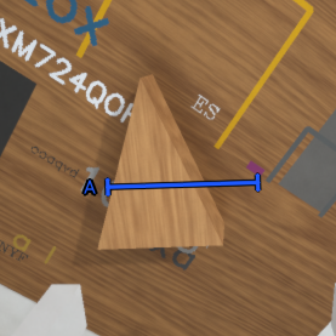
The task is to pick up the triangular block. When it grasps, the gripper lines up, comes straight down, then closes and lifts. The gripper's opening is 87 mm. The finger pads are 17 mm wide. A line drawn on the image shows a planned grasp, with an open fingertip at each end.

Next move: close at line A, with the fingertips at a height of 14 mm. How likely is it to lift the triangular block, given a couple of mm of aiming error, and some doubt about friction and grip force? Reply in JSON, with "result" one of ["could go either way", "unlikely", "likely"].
{"result": "likely"}
